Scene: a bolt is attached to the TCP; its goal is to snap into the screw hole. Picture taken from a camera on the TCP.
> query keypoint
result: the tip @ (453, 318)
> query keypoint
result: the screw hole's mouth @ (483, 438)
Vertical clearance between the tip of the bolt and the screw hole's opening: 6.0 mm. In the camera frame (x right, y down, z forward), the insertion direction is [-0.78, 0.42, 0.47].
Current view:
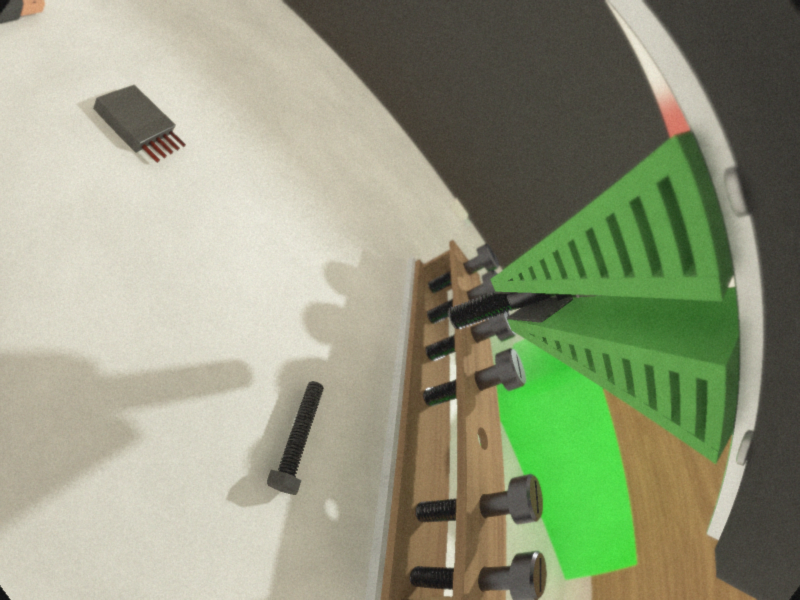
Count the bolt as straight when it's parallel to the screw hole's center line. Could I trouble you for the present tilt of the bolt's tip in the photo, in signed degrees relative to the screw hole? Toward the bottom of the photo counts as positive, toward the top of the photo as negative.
-5°

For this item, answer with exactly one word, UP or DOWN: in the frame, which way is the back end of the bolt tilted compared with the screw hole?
DOWN
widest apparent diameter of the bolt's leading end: 23 px
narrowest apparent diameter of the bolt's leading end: 9 px
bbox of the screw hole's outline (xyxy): [477, 427, 488, 449]
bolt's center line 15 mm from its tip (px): (495, 303)
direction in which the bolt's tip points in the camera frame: [-0.80, 0.33, 0.50]
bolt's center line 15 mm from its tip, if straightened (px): (493, 299)
